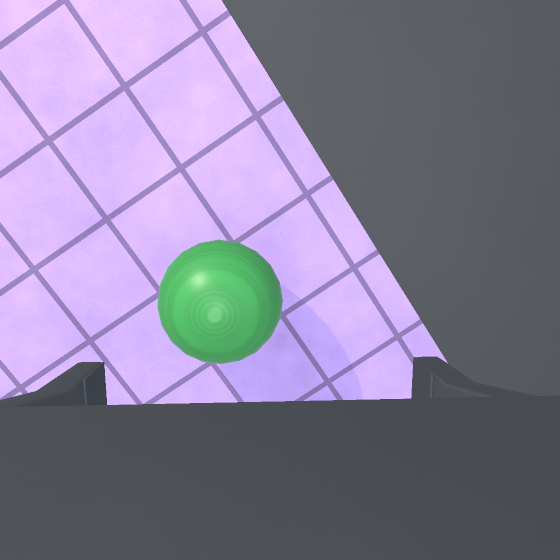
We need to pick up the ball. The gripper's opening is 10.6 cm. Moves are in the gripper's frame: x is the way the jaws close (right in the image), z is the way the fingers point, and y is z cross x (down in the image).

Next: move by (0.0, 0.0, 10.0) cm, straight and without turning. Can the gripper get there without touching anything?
No
